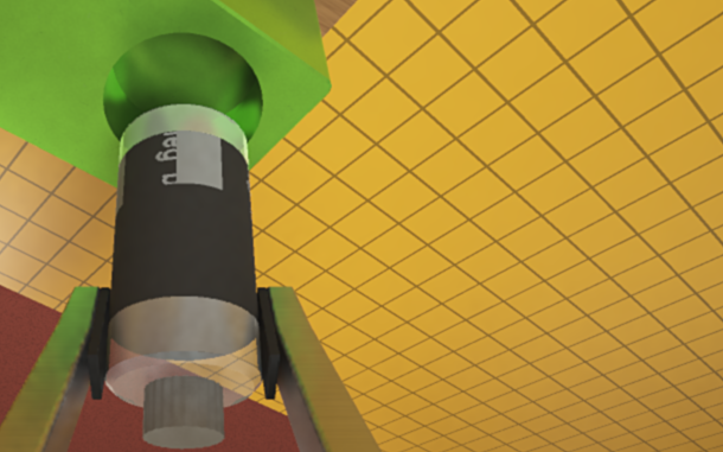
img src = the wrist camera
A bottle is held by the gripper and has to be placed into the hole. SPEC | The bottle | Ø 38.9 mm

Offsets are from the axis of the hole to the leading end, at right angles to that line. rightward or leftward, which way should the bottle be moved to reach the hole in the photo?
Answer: leftward

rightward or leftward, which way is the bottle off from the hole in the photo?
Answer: rightward

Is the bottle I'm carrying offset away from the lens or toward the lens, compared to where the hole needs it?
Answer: It's offset away from the lens.

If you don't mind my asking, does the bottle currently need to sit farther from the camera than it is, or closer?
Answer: closer

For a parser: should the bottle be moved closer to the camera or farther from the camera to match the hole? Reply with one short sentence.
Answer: It should be moved closer to the camera.

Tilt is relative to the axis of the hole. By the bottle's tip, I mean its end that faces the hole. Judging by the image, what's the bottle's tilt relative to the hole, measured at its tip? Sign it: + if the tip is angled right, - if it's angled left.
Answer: -2°

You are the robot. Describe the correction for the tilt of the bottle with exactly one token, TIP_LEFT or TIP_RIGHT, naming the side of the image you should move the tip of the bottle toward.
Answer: TIP_RIGHT

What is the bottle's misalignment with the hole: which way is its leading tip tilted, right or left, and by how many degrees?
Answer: Left, 2 degrees

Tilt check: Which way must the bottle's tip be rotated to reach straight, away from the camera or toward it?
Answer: The tip must be rotated 10° away from the camera.

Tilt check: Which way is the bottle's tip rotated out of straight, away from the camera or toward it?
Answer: The tip is rotated 10° toward the camera.
